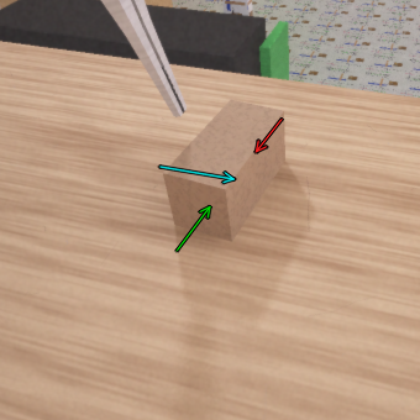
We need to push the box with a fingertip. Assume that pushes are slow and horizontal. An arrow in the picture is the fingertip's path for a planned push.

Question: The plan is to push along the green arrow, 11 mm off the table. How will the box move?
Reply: It slides along with almost no turn.
